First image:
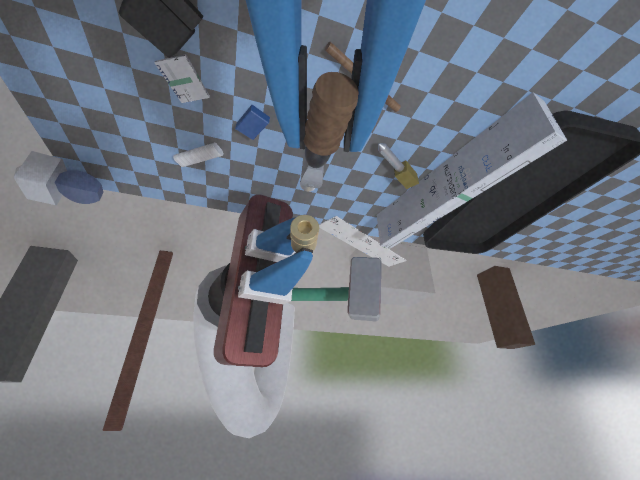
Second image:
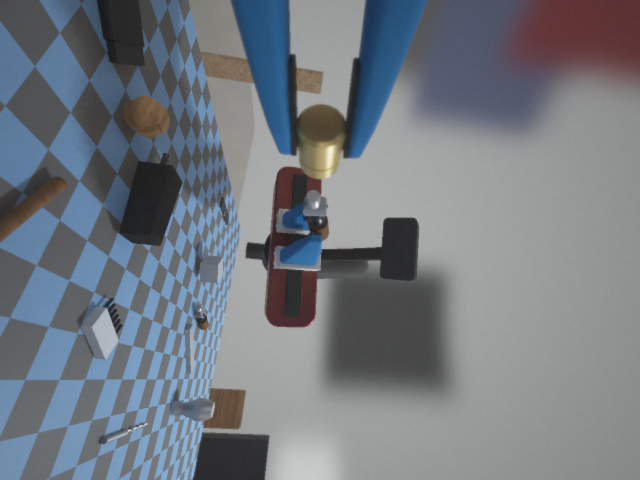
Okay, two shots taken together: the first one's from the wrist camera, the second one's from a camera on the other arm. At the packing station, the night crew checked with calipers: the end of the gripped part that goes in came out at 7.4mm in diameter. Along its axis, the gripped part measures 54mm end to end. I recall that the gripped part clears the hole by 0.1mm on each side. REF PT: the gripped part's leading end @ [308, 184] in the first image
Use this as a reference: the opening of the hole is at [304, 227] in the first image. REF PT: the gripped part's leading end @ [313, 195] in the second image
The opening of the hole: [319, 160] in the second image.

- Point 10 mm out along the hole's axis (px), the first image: [305, 218]
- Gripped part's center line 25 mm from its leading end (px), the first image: [318, 151]
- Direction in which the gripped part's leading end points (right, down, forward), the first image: [-0.19, 0.30, 0.93]
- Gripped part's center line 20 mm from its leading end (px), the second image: [316, 212]
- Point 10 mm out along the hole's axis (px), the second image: [319, 172]
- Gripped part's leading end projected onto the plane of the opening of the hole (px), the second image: [313, 160]
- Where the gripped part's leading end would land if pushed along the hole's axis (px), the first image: [305, 223]

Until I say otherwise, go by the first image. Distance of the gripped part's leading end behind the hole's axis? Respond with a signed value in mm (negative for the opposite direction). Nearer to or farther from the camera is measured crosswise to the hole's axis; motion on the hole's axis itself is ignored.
3

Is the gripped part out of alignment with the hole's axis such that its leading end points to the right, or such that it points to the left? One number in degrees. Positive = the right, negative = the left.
-6.4

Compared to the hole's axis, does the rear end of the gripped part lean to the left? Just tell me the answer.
No

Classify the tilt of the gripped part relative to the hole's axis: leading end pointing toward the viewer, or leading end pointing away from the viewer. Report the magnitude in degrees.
Away, 5.6°

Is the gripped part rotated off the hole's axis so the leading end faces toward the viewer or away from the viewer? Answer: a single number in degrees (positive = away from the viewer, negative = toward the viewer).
5.6

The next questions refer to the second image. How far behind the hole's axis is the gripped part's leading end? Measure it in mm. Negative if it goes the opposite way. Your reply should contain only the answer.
0

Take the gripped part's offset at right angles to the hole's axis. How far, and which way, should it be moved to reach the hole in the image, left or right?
3 mm right

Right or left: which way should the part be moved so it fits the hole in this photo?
right
